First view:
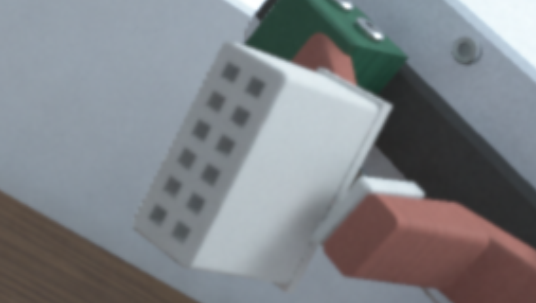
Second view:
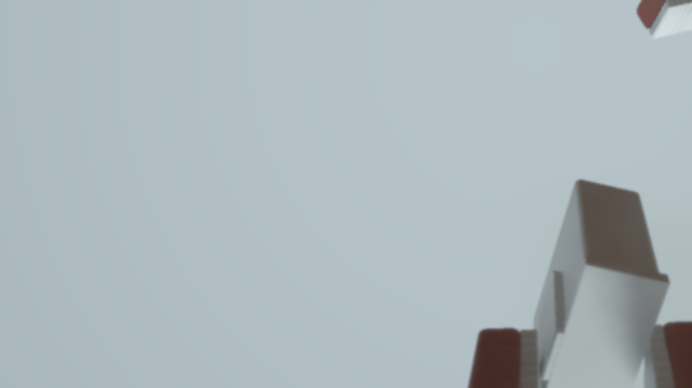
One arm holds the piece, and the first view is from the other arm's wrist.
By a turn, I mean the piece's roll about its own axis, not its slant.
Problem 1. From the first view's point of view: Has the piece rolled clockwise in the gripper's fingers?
no
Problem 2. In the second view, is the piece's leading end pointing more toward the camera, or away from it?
away
